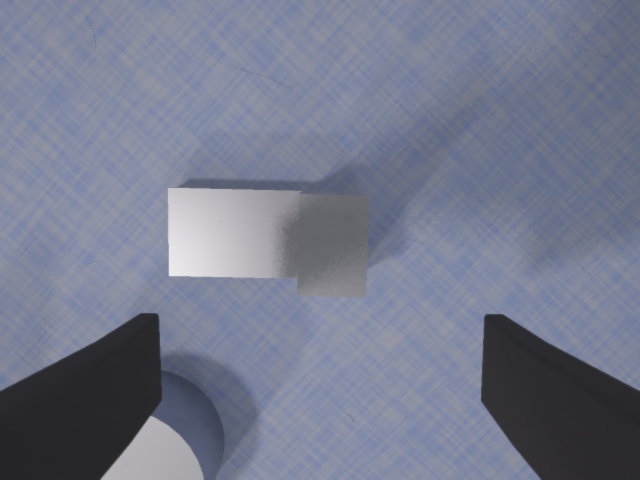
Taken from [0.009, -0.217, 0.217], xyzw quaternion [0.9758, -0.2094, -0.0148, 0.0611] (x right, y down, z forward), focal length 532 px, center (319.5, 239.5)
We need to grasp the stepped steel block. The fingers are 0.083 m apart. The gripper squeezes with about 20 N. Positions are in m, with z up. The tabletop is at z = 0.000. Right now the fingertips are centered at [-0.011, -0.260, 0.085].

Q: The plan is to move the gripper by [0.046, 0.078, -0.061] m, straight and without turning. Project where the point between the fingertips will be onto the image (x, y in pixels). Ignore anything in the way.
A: [350, 52]

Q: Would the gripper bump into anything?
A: No
